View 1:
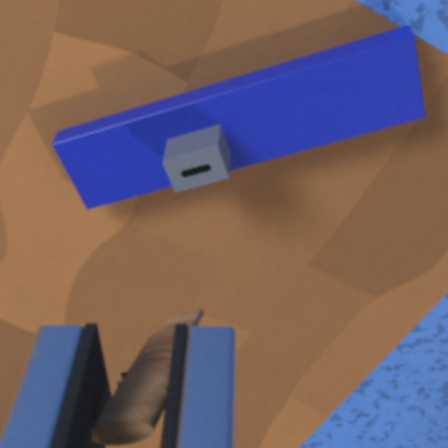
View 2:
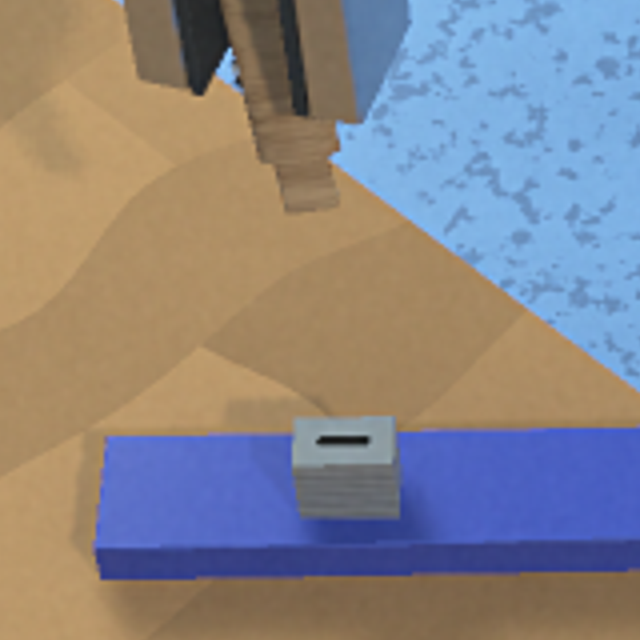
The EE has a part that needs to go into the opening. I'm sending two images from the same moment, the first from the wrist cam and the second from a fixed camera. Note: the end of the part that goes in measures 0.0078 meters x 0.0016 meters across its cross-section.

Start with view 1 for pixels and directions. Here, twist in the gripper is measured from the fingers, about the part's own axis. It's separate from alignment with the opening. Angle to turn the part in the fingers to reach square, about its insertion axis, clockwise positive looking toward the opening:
+19°

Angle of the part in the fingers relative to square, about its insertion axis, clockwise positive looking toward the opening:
-19°

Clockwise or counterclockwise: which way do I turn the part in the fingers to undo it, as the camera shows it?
clockwise

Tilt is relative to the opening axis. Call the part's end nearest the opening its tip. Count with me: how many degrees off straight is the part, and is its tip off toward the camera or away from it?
11 degrees, away from the camera.

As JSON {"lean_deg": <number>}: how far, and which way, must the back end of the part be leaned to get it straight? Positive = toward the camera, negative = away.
{"lean_deg": -11}

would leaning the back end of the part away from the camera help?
yes

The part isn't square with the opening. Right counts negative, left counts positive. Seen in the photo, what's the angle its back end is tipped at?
13°

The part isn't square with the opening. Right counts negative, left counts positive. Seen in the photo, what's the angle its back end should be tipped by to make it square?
-13°

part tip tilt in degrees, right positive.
13

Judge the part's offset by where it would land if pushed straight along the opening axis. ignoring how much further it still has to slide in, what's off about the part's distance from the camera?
it's too far

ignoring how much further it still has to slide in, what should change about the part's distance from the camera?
make it closer

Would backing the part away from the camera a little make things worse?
Yes

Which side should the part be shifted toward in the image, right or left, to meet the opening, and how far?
Left, 1.8 mm

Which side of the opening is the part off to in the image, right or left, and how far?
Right, 1.8 mm
